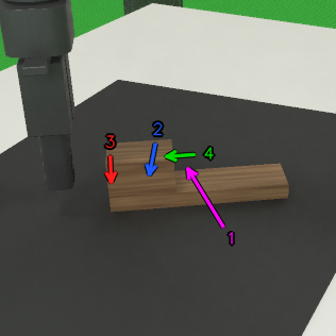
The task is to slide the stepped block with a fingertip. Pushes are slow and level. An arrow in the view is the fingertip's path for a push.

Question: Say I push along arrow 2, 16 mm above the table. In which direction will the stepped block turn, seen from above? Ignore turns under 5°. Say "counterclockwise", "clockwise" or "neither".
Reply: counterclockwise
